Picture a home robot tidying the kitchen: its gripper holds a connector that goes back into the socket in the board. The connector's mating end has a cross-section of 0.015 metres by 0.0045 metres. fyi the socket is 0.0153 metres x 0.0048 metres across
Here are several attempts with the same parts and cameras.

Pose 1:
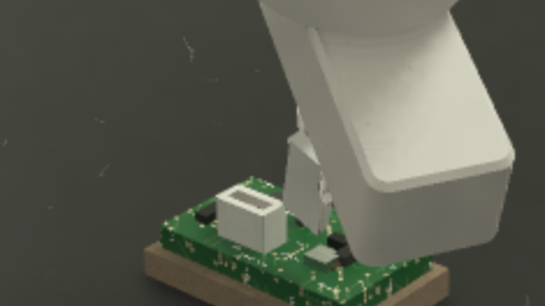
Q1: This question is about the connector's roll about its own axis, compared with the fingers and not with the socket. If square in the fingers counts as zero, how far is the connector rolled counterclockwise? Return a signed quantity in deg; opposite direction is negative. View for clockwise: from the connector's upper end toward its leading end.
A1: 28

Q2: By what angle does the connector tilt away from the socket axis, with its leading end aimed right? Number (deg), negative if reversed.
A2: -6

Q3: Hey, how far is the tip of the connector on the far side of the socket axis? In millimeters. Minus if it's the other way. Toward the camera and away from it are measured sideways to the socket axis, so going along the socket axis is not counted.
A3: -21.8

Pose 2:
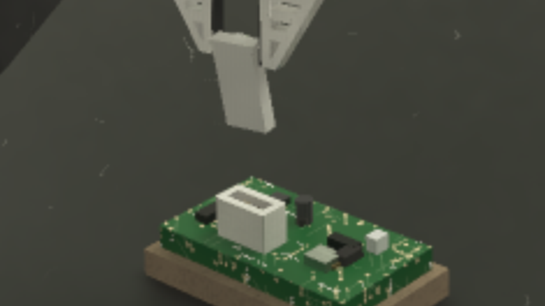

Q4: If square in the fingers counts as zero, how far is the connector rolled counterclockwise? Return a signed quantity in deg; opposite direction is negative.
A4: -1

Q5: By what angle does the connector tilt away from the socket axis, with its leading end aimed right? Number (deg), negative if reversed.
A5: 7

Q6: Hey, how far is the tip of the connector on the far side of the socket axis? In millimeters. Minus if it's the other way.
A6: -1.2
